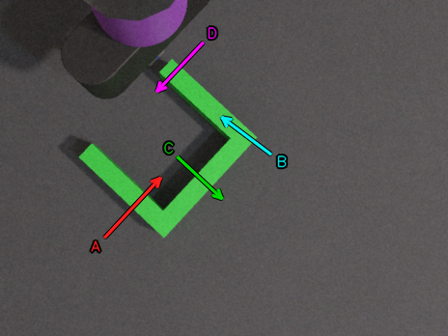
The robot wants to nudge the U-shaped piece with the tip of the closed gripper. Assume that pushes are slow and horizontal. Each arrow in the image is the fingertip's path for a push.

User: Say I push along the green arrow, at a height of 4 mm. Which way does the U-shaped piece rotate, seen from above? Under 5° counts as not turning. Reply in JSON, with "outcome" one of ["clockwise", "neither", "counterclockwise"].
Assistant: {"outcome": "neither"}
